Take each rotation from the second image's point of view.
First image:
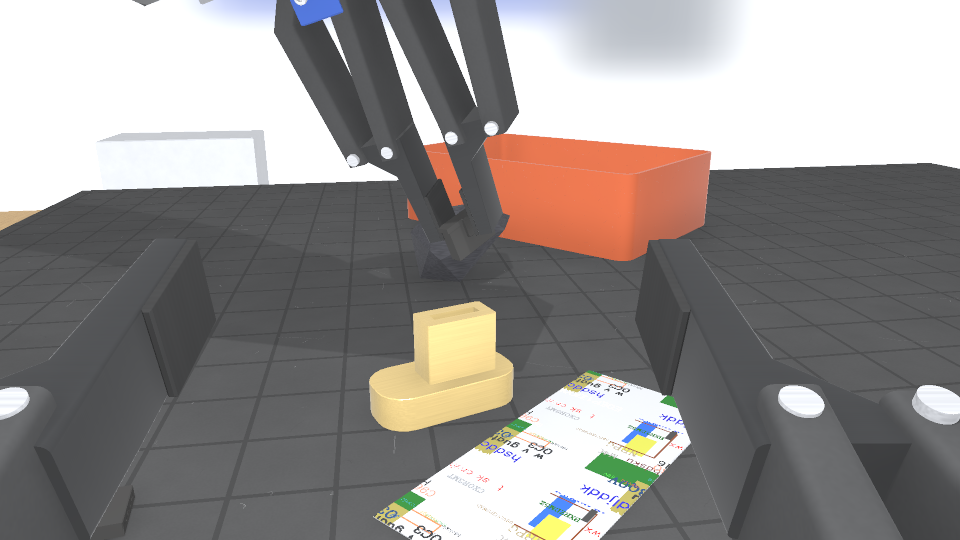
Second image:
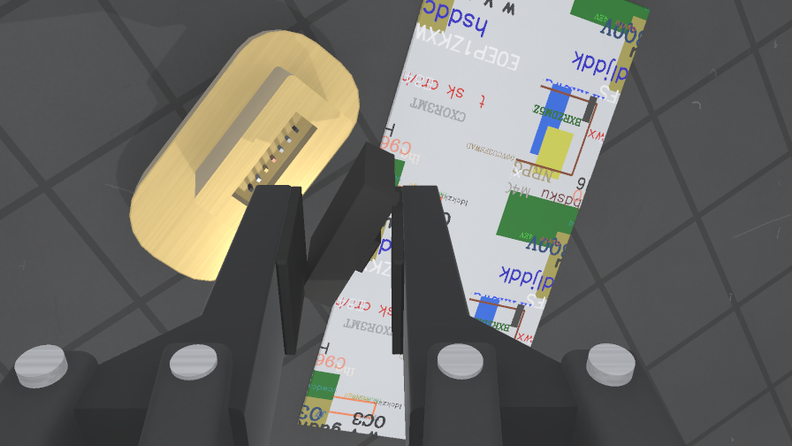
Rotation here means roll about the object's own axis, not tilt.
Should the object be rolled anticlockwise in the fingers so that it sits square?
Yes

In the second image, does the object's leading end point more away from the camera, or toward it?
Away
